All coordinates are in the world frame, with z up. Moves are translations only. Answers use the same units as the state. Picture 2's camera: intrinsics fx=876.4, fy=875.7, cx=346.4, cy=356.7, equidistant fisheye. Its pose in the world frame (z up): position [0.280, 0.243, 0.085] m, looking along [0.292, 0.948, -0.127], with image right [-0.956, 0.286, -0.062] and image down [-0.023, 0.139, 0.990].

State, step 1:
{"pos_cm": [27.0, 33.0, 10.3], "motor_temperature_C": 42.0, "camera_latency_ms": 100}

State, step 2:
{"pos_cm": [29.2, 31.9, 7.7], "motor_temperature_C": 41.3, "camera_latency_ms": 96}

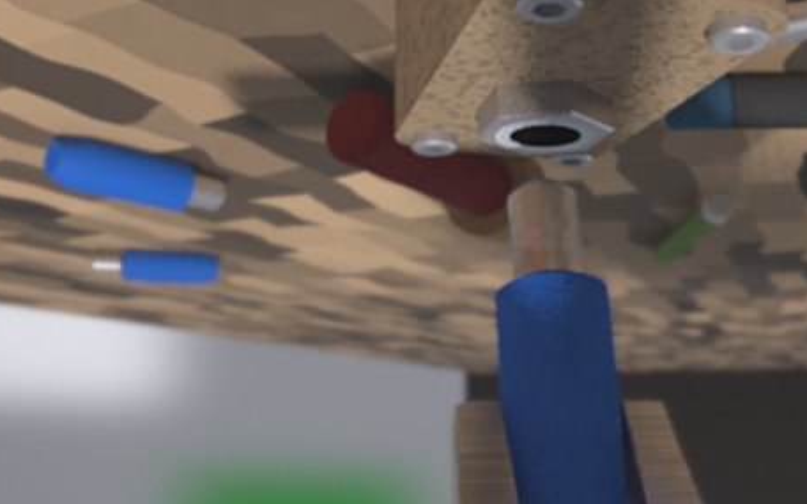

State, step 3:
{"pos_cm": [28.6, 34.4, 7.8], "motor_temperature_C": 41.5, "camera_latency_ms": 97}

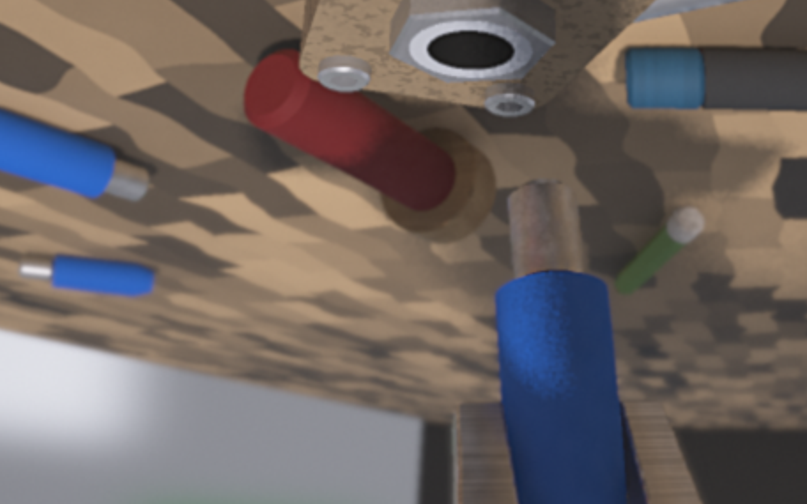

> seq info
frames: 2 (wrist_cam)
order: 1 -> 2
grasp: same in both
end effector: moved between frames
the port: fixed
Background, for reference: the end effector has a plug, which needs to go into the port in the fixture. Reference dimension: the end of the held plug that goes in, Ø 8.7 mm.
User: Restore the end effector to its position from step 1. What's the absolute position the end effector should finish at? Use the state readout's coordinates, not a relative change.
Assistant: [27.0, 33.0, 10.3]
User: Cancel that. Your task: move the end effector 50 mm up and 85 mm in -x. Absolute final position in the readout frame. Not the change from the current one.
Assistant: [20.1, 34.4, 12.8]
